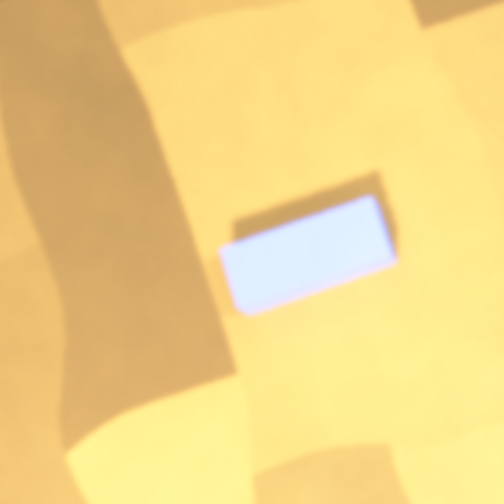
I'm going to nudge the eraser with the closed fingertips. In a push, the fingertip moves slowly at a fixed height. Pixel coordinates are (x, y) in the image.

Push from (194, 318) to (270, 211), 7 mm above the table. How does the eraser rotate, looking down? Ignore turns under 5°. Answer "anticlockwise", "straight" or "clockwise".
clockwise
